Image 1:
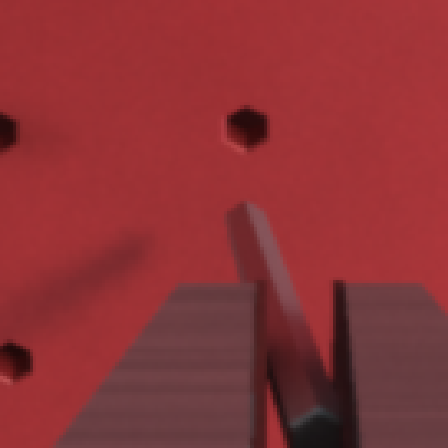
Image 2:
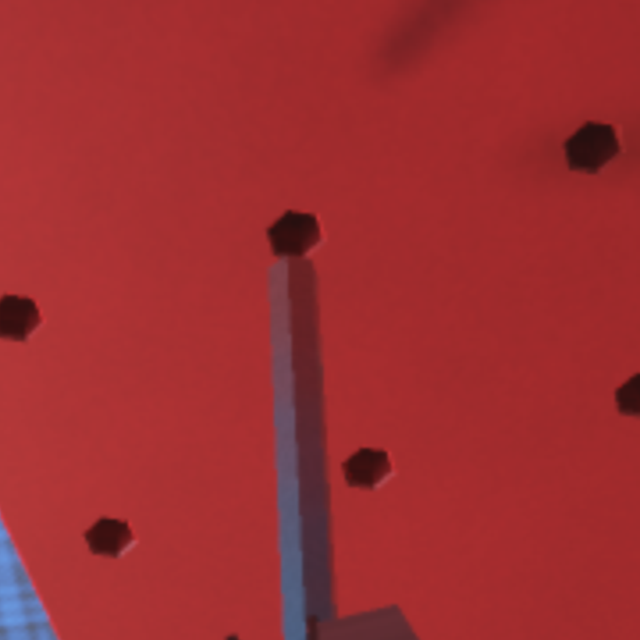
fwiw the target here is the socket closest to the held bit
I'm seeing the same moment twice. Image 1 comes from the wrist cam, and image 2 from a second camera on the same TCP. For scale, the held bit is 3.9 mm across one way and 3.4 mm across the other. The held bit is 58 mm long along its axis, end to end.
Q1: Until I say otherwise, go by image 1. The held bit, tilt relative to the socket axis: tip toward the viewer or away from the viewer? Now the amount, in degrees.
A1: 14° away
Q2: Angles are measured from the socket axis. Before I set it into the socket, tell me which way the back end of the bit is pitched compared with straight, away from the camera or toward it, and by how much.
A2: Toward the camera by 14°
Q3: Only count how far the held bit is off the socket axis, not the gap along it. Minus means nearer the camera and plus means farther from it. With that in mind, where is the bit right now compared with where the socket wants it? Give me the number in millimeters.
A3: +4.1 mm
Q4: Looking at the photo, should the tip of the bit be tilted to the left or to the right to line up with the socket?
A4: To the right.
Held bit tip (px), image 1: [244, 221]
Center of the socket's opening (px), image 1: [245, 129]
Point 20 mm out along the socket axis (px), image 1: [241, 223]
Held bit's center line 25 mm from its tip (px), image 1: [268, 293]
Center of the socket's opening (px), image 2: [296, 235]
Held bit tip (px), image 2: [292, 270]
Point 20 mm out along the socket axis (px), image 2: [316, 377]
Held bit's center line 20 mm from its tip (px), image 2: [303, 479]
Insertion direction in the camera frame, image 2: [-0.01, -0.69, 0.72]
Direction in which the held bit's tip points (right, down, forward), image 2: [0.01, -0.85, 0.52]
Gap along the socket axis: 11.5 mm
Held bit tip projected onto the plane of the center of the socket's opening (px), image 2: [282, 193]
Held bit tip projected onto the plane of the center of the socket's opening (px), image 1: [246, 168]
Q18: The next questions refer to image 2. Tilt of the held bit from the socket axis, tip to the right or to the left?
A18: Right
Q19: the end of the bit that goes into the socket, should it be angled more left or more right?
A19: left
